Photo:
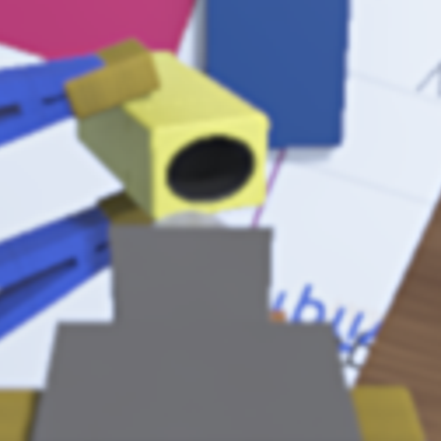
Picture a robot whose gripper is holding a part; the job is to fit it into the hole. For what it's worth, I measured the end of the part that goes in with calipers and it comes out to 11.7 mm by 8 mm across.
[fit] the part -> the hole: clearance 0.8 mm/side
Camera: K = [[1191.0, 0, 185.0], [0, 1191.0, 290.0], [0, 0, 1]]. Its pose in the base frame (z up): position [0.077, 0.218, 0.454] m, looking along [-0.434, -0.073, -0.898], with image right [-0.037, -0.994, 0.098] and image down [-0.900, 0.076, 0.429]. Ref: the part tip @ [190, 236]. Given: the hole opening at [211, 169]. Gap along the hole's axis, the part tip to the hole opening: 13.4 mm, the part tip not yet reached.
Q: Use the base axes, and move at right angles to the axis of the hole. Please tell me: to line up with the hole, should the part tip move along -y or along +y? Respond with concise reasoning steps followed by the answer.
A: Move right ≈ 8.4 mm, along [-0.04, -0.96, -0.27]
Move toward the bottom of the picture ≈ -3.9 mm, along [-1.00, 0.04, 0.00]
y: 8.4 × -0.96 + -3.9 × 0.04 = -8.2 mm
Final answer: -y
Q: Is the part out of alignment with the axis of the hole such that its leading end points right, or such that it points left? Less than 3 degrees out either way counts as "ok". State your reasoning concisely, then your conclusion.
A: Leading end at [190, 236]
30 mm back along its center line: [193, 347]
If it were straight, that would be at [288, 334]
The difference has a component of 89.6 px left
At about 8.38 px/mm, that's 89.6 / 8.38 = 10.7 mm
Its back end leans asin(10.7 / 30) = 21° that way, so its leading end points right
Final answer: Right
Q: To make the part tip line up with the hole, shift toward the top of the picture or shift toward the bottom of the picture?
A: Up
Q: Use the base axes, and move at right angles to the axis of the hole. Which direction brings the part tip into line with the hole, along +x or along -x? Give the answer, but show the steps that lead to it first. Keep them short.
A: Move right ≈ 8.4 mm, along [-0.04, -0.96, -0.27]
Move toward the bottom of the picture ≈ -3.9 mm, along [-1.00, 0.04, 0.00]
x: 8.4 × -0.04 + -3.9 × -1.0 = 3.6 mm
Final answer: +x
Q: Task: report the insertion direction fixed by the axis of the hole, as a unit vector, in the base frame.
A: [0.01, 0.27, -0.96]
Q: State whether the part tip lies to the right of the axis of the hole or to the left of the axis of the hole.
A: Left
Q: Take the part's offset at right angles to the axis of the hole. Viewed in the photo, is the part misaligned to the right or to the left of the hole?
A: Left
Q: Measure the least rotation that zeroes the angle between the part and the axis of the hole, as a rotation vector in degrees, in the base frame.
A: [21, 0, 0]
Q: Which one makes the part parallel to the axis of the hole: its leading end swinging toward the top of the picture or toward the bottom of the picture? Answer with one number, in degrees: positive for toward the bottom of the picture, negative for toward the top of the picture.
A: +1
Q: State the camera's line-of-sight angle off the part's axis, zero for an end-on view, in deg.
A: 24 degrees
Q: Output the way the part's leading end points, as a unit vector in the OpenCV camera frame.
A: [-0.01, -0.45, 0.89]
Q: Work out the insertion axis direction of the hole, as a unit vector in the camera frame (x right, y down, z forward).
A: [-0.36, -0.40, 0.84]
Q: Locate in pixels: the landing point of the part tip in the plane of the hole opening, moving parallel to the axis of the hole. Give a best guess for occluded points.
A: [156, 202]
